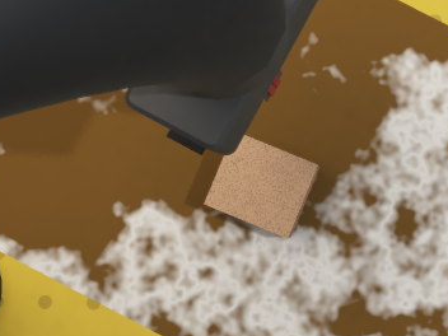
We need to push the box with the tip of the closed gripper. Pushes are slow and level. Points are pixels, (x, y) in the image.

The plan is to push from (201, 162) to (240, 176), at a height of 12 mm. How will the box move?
It slides along with almost no turn.
